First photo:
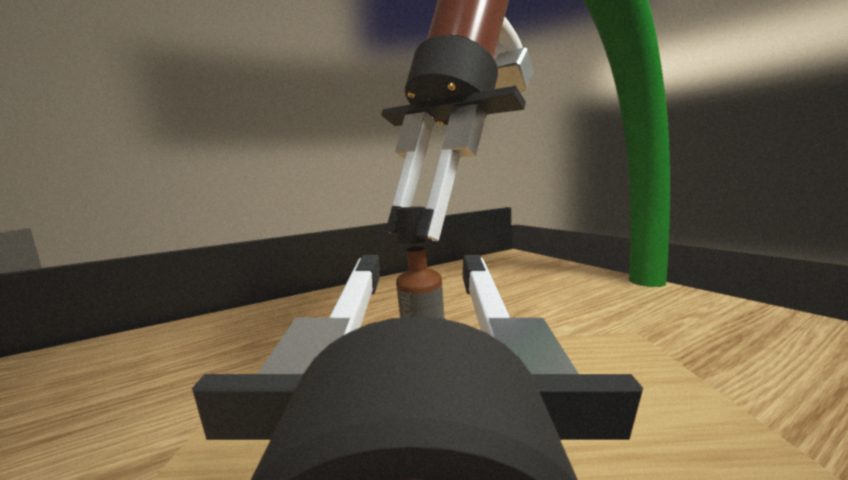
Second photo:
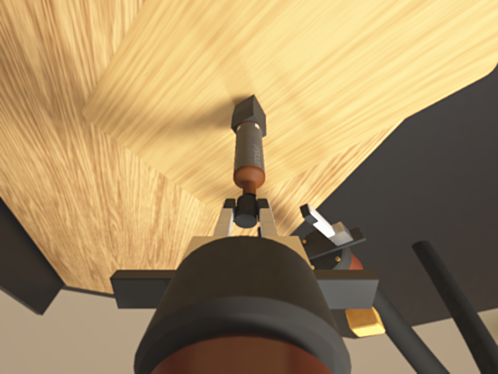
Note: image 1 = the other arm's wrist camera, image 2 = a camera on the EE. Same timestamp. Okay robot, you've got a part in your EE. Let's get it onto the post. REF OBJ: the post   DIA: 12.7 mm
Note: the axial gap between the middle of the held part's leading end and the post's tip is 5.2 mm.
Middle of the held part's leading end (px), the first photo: x=412, y=241
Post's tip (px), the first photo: x=416, y=248
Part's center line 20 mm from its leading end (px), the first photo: x=410, y=211
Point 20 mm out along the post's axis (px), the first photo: x=413, y=220
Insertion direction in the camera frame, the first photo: [0.08, 0.95, 0.29]
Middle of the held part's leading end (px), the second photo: x=247, y=201
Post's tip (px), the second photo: x=249, y=196
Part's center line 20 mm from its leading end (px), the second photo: x=245, y=219
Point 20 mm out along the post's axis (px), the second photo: x=249, y=215
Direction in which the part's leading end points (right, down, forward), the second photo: [0.04, -0.67, 0.74]
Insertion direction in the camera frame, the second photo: [0.00, -0.76, 0.65]
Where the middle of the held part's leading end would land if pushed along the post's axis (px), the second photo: x=247, y=197
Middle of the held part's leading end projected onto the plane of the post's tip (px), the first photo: x=412, y=248

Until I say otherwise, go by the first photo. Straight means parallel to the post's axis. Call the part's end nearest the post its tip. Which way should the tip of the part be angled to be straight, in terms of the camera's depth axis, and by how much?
Away from the camera, 6.8°

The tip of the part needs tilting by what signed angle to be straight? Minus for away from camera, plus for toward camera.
-6.8°

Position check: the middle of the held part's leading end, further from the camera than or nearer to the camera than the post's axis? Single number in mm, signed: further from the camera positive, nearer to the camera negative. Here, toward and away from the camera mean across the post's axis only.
0.9

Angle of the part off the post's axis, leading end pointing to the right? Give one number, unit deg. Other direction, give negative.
-2.7
